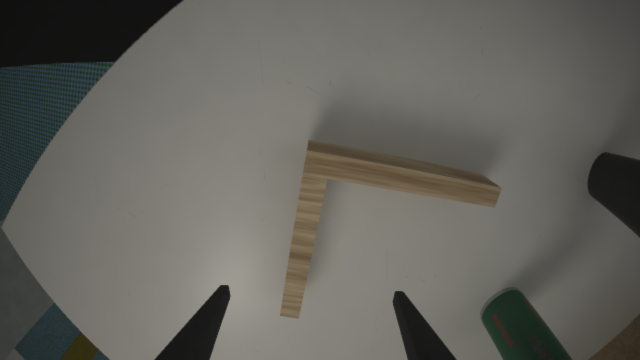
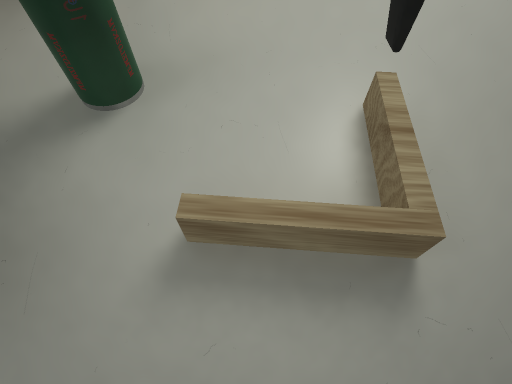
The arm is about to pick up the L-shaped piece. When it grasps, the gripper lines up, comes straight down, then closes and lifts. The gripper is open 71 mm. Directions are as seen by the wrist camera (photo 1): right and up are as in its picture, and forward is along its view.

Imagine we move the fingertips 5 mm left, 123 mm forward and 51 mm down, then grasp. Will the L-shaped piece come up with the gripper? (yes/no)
yes
